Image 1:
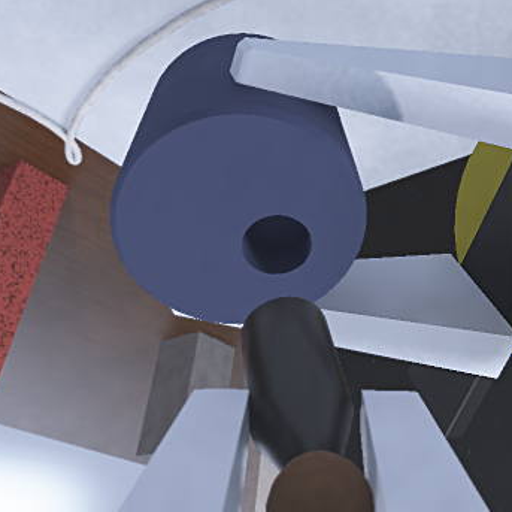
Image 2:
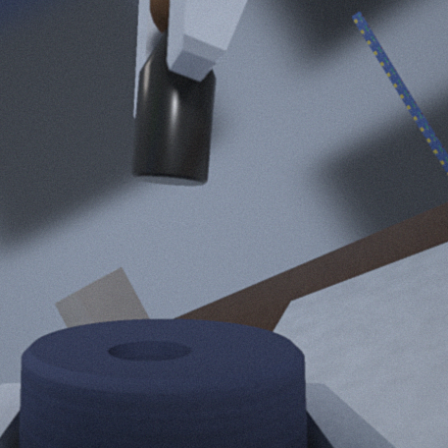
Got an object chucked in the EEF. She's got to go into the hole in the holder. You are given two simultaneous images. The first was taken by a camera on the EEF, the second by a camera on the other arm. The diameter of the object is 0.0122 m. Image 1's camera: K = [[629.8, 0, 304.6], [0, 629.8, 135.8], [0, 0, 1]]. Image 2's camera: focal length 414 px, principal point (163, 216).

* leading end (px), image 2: (168, 181)
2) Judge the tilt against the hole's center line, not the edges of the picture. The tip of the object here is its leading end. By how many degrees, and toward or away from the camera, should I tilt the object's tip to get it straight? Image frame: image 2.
3.6 degrees, toward the camera.
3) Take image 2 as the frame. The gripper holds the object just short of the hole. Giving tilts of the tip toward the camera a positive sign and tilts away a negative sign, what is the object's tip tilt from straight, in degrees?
-3.6°
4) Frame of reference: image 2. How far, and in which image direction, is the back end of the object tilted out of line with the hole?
4.9° to the right
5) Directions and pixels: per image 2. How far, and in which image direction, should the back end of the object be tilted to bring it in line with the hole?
4.9° to the left
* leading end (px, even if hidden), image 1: (284, 331)
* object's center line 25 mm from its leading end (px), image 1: (315, 485)
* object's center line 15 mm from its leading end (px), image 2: (176, 86)
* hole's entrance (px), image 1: (276, 245)
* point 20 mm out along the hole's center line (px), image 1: (281, 321)
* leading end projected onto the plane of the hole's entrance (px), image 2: (168, 349)
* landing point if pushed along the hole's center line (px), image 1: (277, 231)
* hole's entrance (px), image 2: (149, 350)
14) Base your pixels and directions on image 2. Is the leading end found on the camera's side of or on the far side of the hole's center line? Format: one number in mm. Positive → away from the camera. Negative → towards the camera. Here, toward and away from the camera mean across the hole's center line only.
1
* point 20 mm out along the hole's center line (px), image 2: (150, 217)
